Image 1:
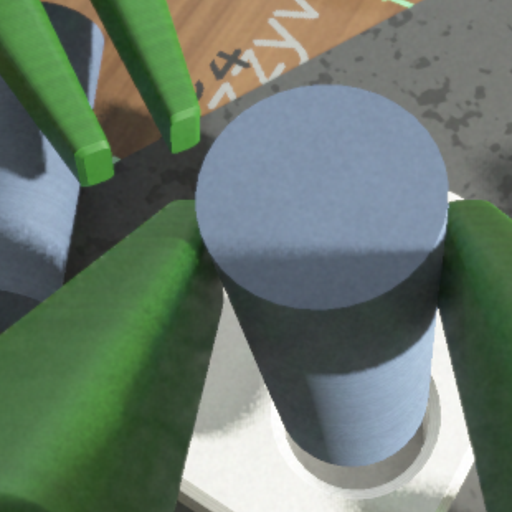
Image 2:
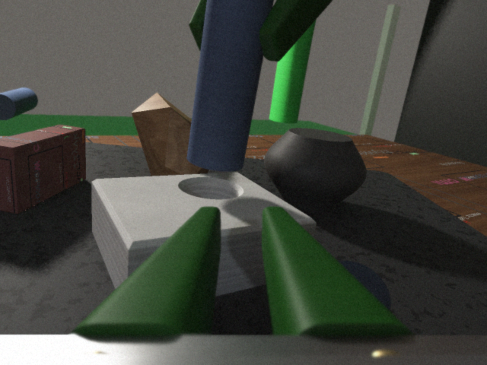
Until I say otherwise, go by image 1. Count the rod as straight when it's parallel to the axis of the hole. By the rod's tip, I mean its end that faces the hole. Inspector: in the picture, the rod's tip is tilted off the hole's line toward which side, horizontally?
Right
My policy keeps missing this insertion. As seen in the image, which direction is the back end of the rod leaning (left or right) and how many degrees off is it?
Left, 4 degrees
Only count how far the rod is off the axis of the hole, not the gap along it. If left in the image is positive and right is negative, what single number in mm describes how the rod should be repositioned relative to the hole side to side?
-1 mm
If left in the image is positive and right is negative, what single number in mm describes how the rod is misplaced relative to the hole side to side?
+1 mm
